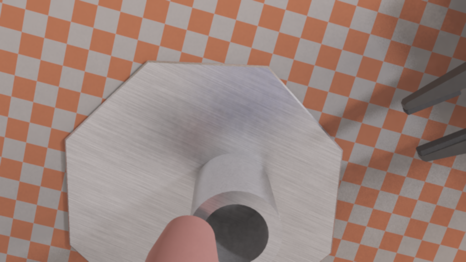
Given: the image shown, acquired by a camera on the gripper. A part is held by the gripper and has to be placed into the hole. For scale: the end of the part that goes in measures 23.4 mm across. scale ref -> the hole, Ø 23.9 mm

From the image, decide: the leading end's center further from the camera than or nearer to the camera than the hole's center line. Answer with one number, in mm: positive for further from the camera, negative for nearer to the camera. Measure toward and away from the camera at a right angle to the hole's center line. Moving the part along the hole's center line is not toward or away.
0.0

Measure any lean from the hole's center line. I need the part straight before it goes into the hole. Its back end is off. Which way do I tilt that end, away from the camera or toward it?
Toward the camera.

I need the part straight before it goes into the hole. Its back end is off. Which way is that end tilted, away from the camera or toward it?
Away from the camera.

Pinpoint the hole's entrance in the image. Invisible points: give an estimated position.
(235, 235)

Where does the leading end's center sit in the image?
(189, 237)

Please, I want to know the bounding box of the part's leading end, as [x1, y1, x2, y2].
[163, 215, 214, 259]

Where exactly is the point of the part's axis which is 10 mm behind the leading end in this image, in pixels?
(185, 255)

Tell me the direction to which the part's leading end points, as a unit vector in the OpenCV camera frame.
[0.04, -0.35, 0.94]

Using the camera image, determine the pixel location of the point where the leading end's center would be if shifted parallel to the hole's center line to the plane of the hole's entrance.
(189, 234)

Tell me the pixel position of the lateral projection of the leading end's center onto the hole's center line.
(235, 239)
